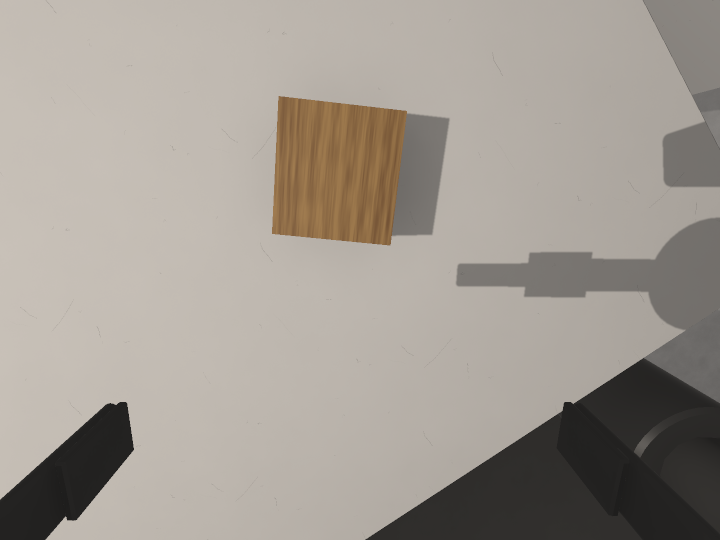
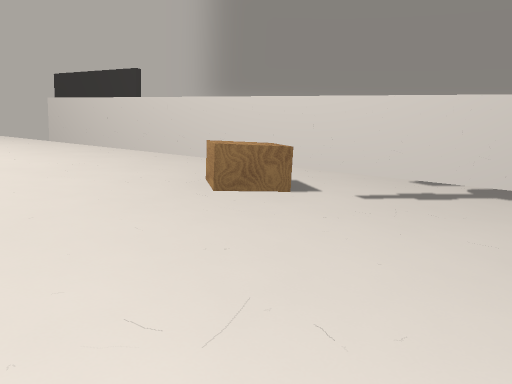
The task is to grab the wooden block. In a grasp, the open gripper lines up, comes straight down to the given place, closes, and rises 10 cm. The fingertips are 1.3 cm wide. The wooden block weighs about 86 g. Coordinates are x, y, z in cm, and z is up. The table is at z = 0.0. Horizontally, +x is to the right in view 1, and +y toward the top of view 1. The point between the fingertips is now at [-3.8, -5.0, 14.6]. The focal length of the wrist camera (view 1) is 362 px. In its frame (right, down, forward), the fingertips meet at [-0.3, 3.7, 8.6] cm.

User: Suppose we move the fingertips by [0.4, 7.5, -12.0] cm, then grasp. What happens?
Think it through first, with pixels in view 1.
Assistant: Open fingertips: [257, 144] and [455, 148]
Their height above the table: 2.6 cm
Way in: clear.
The fingers overlap it by 1.0 cm from their tips.
Width at the pads: 6.2 cm
Once gripped, the pads press on it about 5° from head-on.
Weight: about 86 g
Center of mass: [338, 175], 1.5 cm horizontally from the middle of where it's gripped
The pads can hold that.
Answer: It's held firmly, and lifts cleanly.
